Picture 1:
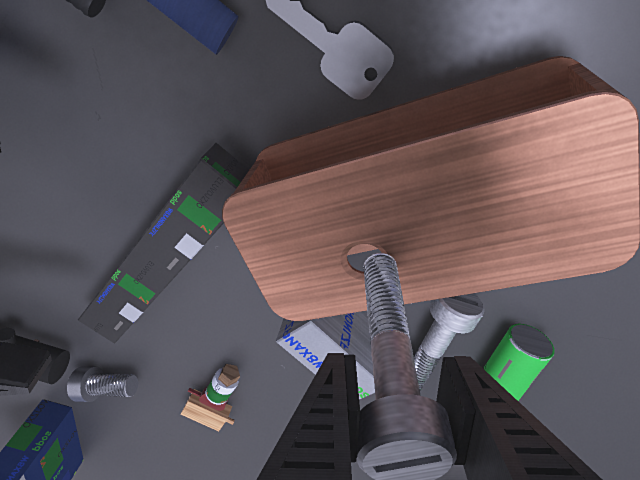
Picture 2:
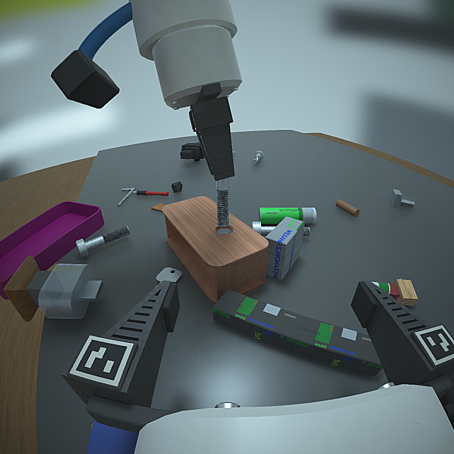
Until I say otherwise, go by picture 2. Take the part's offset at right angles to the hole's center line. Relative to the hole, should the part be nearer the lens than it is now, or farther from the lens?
Nearer
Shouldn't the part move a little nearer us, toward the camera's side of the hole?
Yes
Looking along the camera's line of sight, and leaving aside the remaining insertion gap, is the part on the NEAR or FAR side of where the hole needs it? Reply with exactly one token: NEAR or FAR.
FAR
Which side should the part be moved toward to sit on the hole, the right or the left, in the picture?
right
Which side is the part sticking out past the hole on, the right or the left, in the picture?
left
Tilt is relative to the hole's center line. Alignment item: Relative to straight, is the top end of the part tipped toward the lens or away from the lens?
The top end is tipped 9° away from the lens.
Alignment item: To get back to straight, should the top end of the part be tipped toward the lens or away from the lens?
The top end should be tipped 9° toward the lens.
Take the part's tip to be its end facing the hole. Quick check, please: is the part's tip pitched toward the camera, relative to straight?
Yes
